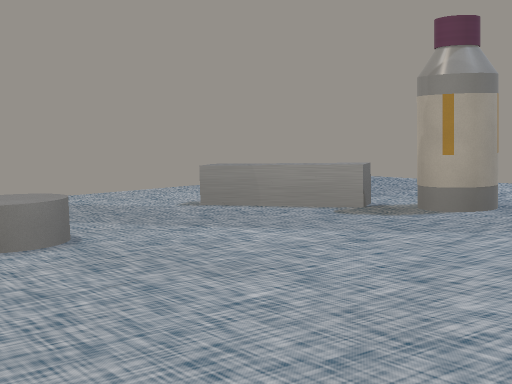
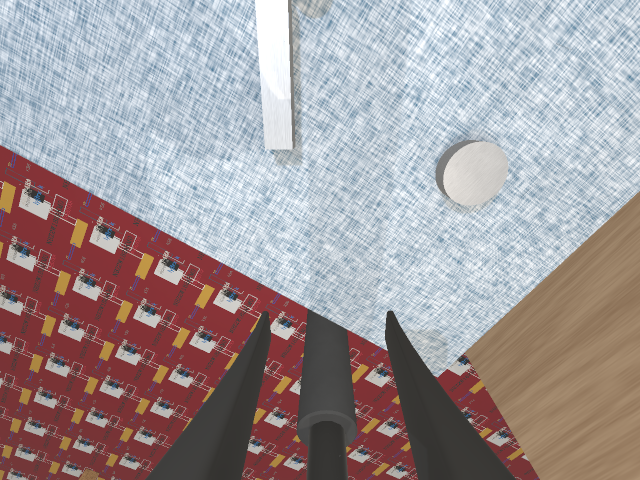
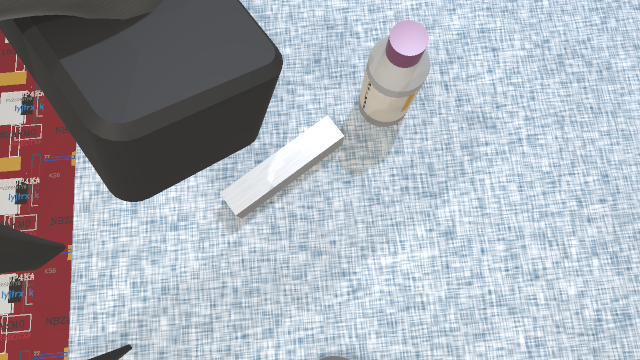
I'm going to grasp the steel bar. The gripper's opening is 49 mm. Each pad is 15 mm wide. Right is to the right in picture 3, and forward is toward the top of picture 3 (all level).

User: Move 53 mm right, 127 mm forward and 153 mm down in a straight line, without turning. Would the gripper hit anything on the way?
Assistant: No
